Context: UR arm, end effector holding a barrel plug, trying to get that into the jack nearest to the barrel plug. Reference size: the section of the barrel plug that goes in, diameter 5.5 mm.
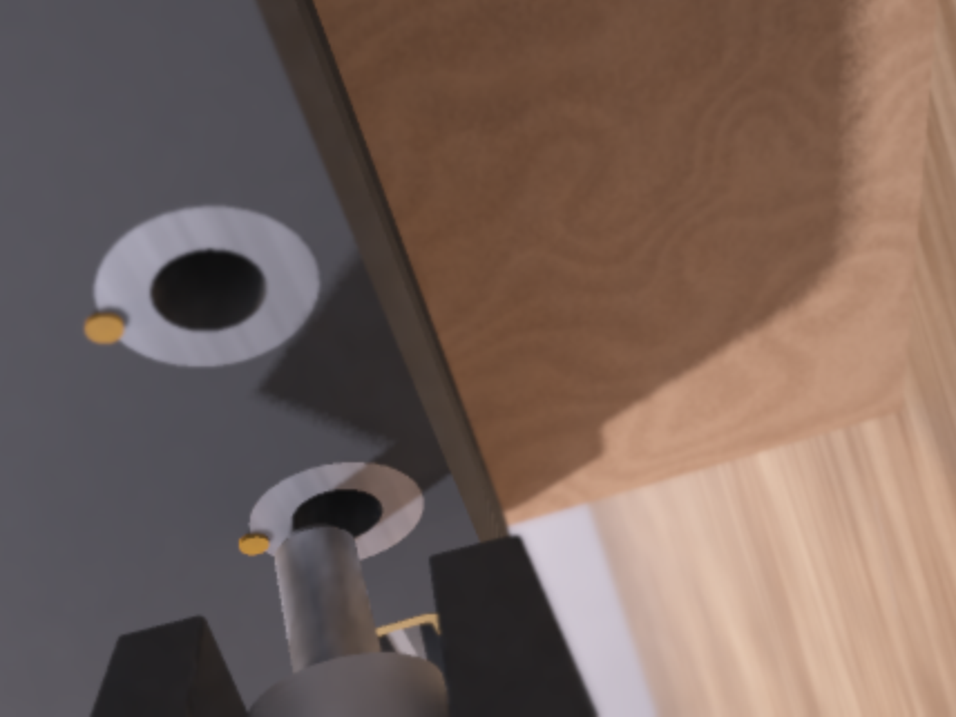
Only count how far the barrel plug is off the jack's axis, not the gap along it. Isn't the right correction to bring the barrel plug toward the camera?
Yes
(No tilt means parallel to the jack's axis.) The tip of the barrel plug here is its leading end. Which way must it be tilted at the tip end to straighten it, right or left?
right
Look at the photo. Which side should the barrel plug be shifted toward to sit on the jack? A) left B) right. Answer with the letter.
B
